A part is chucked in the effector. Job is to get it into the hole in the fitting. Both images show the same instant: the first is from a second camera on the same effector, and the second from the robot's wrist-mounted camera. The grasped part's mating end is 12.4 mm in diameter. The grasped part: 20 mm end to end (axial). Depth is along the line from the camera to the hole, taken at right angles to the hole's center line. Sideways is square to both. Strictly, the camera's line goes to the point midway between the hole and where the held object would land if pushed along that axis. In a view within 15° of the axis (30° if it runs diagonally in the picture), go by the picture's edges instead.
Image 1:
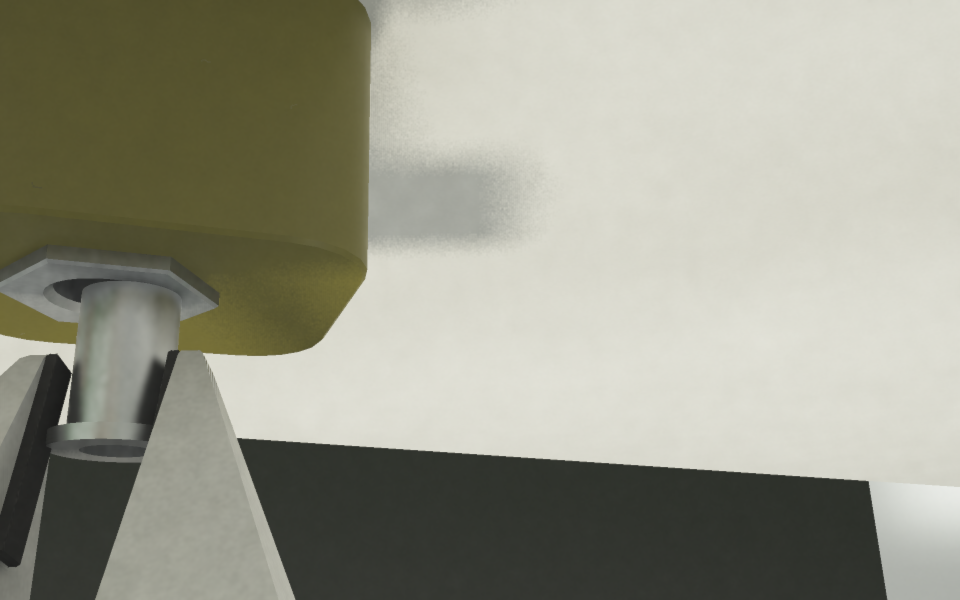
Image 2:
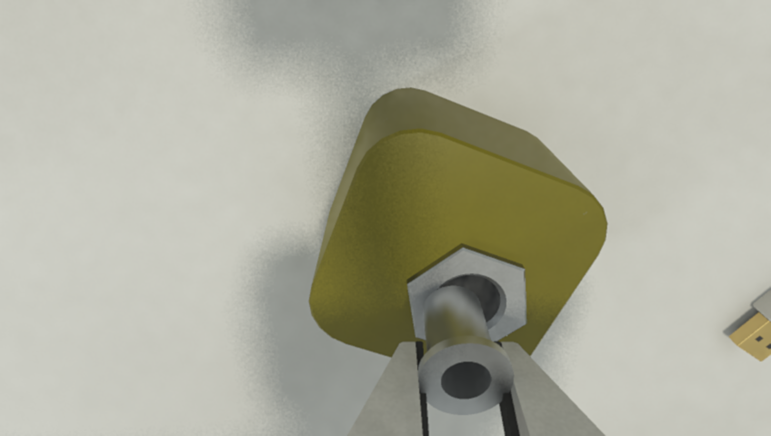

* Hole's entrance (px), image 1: (109, 299)
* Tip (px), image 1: (132, 297)
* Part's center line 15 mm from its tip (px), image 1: (121, 409)
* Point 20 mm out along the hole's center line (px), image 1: (92, 449)
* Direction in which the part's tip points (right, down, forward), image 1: [-0.02, -0.94, 0.33]
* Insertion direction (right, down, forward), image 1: [-0.02, -0.94, 0.33]
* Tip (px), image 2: (451, 310)
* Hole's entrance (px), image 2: (468, 305)
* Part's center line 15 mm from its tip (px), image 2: (461, 359)
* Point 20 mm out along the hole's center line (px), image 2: (486, 374)
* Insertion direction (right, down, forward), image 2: [0.00, -0.44, 0.90]
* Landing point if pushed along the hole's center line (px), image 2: (451, 309)
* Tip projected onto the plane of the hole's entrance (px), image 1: (132, 295)
